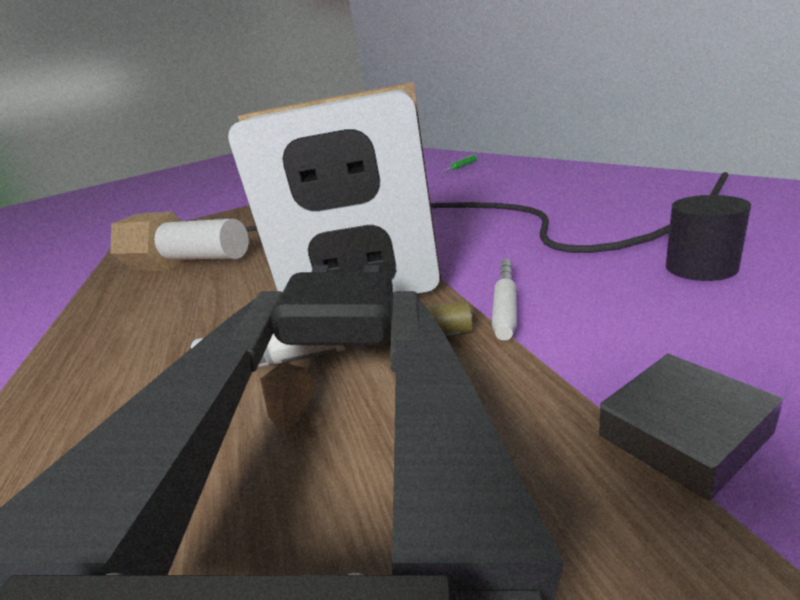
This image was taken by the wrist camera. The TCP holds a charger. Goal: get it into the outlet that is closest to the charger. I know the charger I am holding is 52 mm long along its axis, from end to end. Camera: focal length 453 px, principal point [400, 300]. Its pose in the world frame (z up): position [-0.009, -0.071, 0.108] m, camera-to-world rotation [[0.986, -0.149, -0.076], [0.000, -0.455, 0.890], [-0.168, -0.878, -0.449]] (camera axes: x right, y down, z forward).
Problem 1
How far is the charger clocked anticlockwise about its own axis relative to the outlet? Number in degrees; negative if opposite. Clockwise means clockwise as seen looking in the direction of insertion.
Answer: -9.6
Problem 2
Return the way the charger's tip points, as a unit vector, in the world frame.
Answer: [0.00, 1.00, 0.00]
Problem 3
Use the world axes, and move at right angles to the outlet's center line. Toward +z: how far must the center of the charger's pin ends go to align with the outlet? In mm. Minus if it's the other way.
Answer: -6.4
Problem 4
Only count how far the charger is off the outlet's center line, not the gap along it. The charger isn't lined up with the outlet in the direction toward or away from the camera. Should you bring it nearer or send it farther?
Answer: Farther
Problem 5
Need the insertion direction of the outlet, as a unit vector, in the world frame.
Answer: [0.00, 1.00, 0.00]
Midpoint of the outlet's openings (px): [352, 260]
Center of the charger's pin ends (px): [346, 269]
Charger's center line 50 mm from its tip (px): [331, 327]
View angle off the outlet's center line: 22.9°
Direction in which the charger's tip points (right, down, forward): [0.00, -0.46, 0.89]
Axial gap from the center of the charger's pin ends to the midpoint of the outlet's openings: 26.0 mm
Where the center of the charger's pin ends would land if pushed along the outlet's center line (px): [352, 248]
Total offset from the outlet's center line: 6.5 mm
